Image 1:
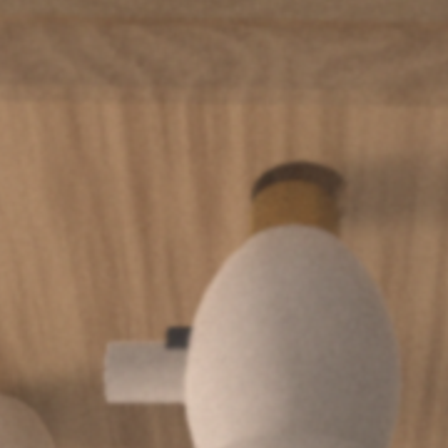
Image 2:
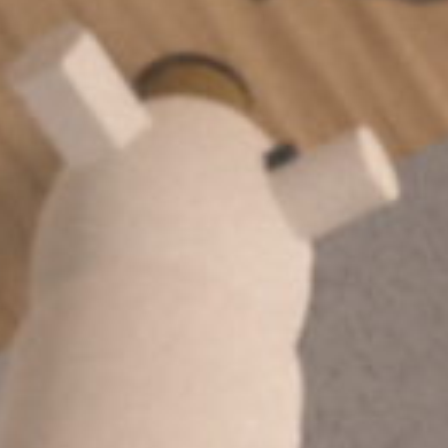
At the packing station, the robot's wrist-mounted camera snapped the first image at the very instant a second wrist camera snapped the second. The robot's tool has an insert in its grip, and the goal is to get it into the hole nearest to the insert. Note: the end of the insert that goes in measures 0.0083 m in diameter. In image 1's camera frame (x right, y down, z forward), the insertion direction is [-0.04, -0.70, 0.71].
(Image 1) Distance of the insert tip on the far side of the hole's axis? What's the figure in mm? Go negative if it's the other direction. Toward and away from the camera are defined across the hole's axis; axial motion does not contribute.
0.2

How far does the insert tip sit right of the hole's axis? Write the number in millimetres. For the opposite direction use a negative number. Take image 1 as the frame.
-0.6

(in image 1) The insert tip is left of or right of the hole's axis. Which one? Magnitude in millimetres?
left, 0.6 mm

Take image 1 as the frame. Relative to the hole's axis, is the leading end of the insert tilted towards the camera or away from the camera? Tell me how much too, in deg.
towards, 1°
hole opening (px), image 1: [301, 198]
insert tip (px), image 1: [294, 211]
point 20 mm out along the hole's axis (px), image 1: [300, 366]
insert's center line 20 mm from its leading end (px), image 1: [293, 384]
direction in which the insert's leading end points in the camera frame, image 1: [-0.04, -0.71, 0.70]
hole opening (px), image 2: [189, 107]
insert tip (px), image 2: [193, 112]
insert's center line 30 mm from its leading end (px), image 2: [155, 375]
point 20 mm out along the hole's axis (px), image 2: [168, 268]
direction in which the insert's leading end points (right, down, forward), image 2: [0.06, -0.39, 0.92]
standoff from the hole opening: 1.5 mm
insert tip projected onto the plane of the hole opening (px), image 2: [194, 101]
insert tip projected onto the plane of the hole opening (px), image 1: [294, 199]
